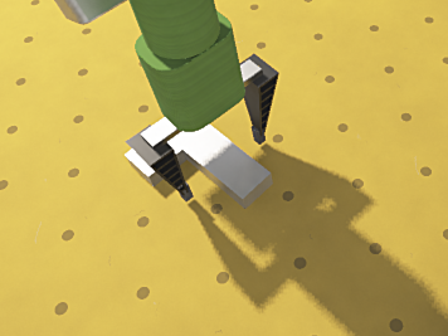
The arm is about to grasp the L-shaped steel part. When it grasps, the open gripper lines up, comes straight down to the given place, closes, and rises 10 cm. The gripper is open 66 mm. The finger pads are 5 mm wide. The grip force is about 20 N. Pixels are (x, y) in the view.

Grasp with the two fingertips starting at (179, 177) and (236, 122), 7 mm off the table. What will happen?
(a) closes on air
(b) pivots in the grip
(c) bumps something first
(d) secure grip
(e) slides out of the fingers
d
